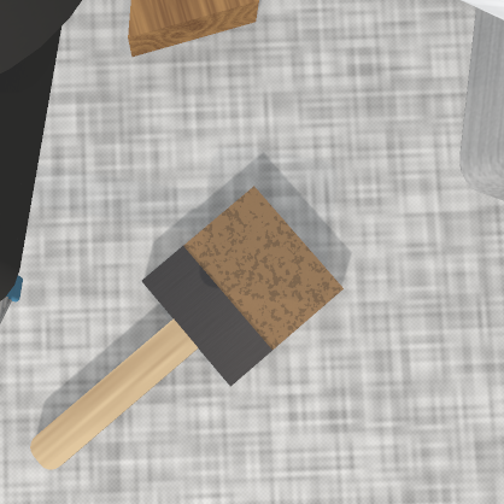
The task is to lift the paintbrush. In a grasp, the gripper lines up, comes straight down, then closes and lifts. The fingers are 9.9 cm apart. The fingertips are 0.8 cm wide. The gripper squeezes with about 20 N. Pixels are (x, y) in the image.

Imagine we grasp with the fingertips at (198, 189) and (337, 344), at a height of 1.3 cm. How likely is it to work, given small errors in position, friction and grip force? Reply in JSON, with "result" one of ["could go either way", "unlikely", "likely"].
{"result": "could go either way"}
